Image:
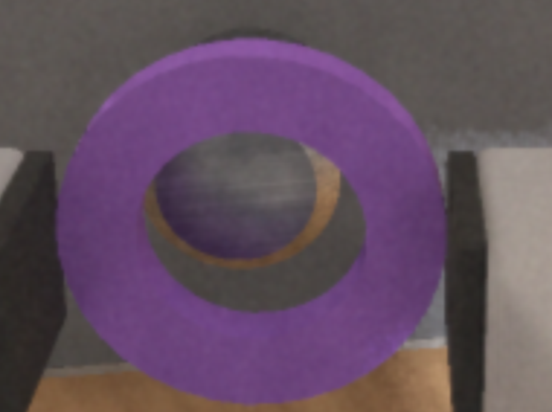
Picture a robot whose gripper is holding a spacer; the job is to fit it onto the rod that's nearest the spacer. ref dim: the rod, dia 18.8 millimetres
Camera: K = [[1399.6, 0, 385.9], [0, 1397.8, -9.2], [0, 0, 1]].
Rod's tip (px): (236, 188)
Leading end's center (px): (256, 214)
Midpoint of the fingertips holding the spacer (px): (253, 233)
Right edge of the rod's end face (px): (315, 203)
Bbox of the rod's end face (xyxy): [155, 113, 316, 260]
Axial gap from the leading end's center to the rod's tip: 5.1 mm
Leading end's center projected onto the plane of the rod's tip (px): (260, 189)
